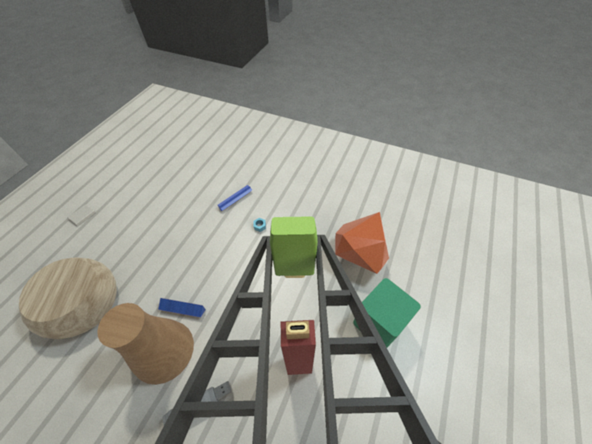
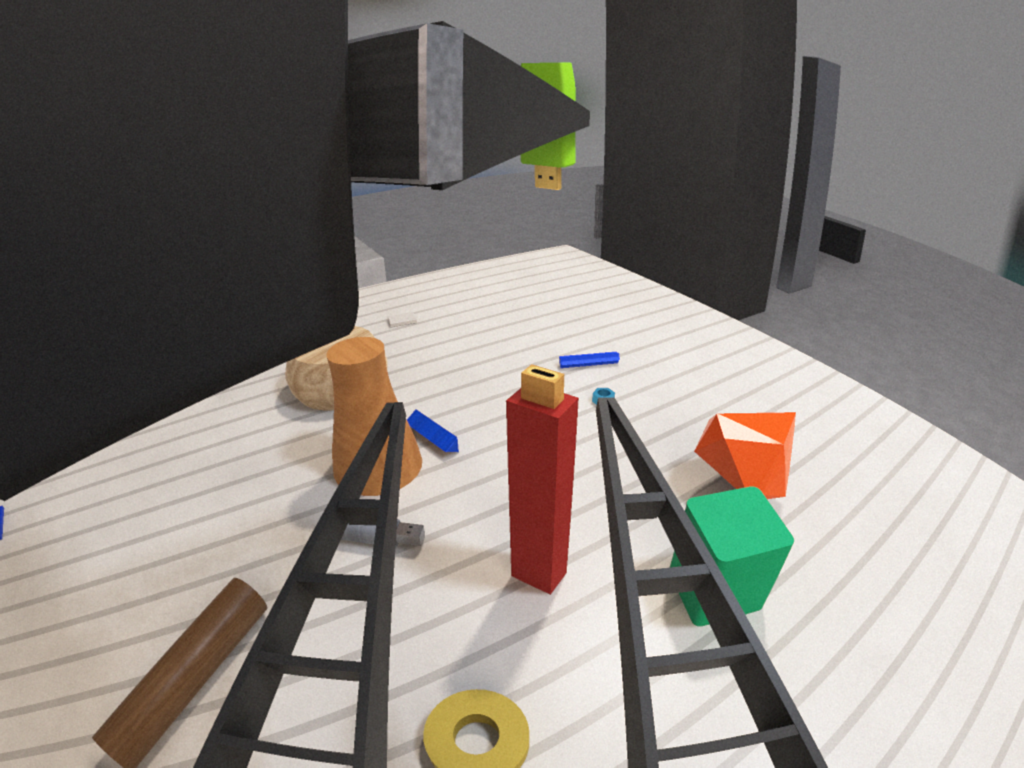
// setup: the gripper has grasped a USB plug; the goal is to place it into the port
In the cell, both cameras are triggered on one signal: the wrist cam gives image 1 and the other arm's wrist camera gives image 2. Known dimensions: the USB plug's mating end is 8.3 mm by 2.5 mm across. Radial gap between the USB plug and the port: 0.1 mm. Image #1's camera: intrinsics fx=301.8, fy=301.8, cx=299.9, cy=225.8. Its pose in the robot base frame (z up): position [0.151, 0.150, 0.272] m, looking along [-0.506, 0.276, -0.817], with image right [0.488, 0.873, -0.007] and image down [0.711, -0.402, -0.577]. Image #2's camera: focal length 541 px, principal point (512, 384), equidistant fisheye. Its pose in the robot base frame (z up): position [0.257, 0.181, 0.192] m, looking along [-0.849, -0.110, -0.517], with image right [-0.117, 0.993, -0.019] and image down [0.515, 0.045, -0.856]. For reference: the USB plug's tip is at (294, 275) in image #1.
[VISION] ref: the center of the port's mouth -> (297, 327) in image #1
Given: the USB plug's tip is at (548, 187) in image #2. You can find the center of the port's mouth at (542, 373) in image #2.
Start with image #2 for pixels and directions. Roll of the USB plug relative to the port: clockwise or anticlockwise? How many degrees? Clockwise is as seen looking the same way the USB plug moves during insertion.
Clockwise, 2°

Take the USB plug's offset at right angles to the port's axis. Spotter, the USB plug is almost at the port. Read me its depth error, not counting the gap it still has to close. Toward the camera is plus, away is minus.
-2 mm

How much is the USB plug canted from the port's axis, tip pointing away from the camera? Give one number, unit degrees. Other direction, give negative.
2

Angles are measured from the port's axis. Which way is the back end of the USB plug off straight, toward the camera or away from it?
Toward the camera, by 2°.
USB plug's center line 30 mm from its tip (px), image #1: (293, 235)
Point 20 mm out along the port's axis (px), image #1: (296, 315)
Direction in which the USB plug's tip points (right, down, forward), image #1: [0.00, 0.55, 0.84]
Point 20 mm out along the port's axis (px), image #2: (543, 316)
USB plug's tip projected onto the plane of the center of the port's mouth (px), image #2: (546, 369)
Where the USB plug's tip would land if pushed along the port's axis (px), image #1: (297, 322)
